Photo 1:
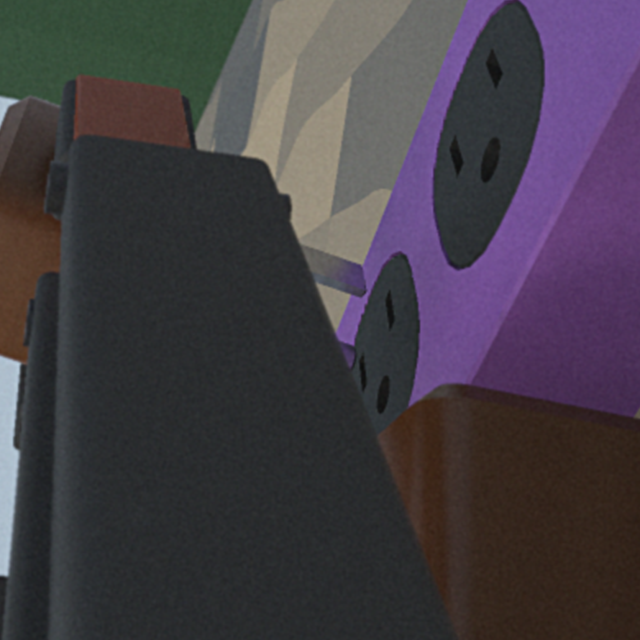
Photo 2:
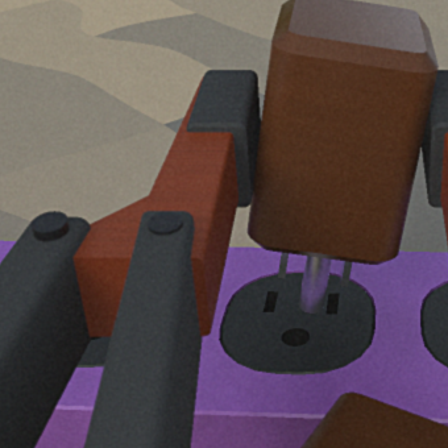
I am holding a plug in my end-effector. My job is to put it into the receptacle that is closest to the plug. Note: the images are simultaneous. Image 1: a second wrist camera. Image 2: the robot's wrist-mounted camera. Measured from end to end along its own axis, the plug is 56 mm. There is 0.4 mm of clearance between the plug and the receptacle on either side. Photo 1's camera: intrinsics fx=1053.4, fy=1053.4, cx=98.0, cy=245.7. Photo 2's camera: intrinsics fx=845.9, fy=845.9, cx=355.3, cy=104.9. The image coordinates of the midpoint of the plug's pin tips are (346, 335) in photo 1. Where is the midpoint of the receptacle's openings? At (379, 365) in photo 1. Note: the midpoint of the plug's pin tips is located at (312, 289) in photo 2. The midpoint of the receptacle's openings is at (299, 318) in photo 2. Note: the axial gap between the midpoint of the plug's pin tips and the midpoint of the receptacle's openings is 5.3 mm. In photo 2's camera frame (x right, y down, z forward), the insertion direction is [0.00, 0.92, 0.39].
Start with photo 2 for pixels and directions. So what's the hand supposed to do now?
Tilt the plug's back end 9° left, pivoting on its tip. Roll it 3° clockwise, as seen from its back end. Shift the plug 3 mm left and 2 mm towards the camera. Then push it straight in.
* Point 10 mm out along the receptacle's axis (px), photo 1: (310, 352)
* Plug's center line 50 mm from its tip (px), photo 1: (16, 223)
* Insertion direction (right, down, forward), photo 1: [0.98, 0.19, 0.00]
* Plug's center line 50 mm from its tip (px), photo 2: (352, 55)
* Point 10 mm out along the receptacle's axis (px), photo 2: (297, 275)
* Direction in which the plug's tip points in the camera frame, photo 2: [-0.16, 0.91, 0.39]
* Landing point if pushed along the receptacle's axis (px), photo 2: (312, 312)
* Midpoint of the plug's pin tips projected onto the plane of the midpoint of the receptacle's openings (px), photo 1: (383, 343)
